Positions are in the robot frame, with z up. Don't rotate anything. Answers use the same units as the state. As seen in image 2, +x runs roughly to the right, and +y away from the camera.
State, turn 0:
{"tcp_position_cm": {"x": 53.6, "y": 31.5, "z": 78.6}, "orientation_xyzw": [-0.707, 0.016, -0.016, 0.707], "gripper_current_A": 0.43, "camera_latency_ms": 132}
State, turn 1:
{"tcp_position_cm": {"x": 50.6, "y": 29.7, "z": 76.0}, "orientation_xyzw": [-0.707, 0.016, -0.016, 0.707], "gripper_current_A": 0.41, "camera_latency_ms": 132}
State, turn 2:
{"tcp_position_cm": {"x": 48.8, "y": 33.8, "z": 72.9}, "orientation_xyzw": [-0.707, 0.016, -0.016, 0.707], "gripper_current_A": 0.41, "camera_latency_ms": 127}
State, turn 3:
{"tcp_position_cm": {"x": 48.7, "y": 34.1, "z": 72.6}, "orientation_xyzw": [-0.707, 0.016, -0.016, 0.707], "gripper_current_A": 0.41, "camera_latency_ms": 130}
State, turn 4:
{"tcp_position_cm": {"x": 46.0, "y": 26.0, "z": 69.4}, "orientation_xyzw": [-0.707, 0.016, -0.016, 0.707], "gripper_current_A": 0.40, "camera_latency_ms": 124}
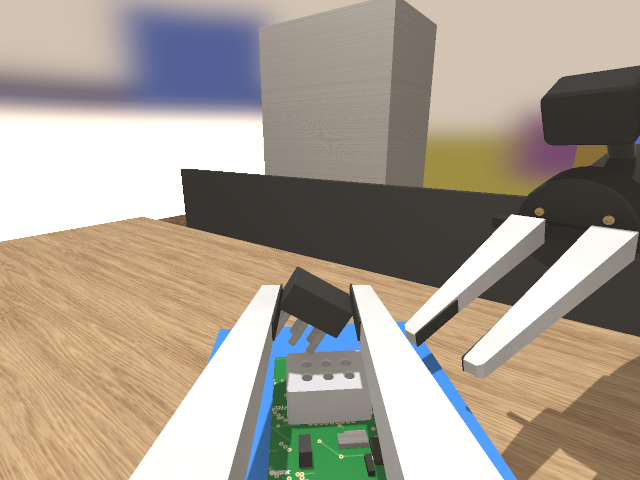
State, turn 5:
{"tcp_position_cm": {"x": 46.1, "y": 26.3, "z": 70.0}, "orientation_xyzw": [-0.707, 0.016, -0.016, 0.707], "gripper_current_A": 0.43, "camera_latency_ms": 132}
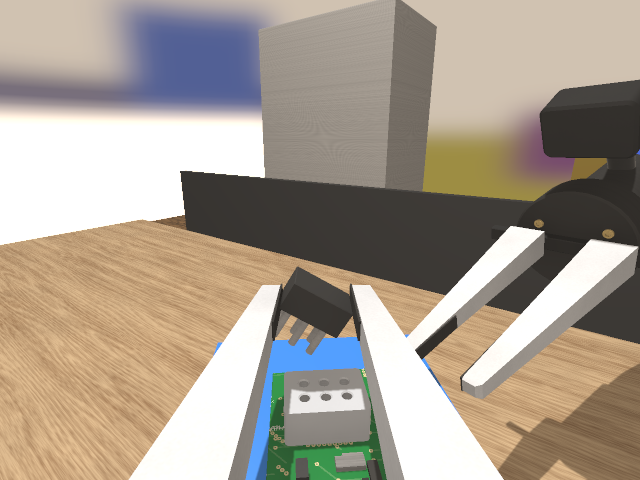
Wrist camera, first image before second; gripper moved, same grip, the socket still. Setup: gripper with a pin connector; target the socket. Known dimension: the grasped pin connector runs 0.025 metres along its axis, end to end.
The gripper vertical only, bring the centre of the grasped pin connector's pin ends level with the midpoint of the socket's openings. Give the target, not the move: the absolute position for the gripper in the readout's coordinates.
{"x": 46.1, "y": 26.3, "z": 68.6}

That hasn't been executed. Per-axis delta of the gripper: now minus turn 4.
{"x": 0.1, "y": 0.3, "z": 0.6}

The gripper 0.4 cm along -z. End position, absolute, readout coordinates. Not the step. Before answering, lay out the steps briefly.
Now at {"x": 46.1, "y": 26.3, "z": 70.0}
Move by {"x": 0.0, "y": 0.0, "z": -0.4}
x: 46.1 + 0.0 = 46.1
y: 26.3 + 0.0 = 26.3
z: 70.0 - 0.4 = 69.6
=> {"x": 46.1, "y": 26.3, "z": 69.6}
